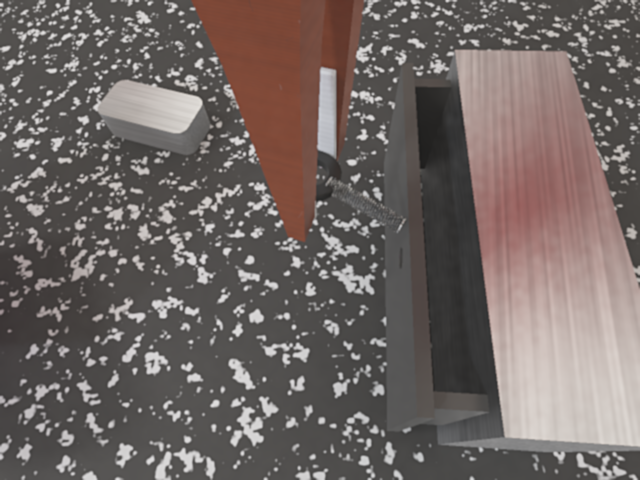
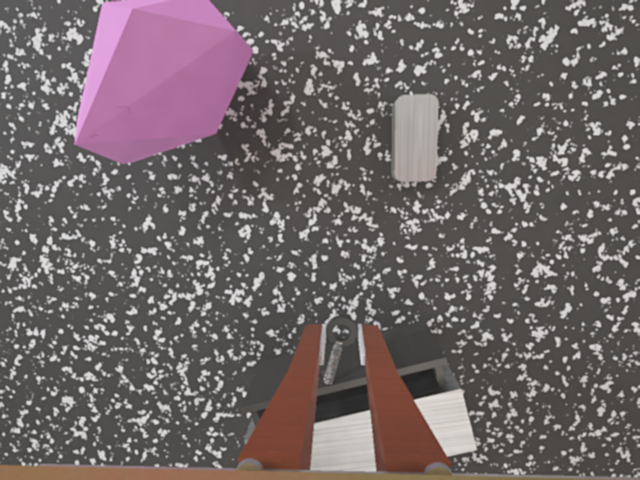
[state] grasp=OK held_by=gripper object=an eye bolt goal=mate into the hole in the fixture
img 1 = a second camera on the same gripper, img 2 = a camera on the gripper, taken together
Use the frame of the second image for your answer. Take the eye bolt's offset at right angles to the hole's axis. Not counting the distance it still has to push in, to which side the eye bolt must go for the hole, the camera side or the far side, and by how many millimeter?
To the far side, 10 mm.

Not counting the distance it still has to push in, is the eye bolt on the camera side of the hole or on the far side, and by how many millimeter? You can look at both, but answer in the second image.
On the camera side, 10 mm.

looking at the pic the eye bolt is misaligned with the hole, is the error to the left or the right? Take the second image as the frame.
to the right

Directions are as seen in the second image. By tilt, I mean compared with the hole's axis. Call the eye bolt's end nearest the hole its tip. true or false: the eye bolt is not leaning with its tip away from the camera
false

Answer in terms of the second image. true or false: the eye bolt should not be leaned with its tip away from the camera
true

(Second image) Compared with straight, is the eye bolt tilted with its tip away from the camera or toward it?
It's tilted with its tip away from the camera.

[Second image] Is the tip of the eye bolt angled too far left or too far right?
Too far left

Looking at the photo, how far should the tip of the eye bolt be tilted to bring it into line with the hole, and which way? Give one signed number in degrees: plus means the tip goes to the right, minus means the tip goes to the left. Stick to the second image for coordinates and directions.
29°

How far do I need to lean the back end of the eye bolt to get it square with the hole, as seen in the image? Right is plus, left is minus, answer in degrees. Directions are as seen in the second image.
-29°
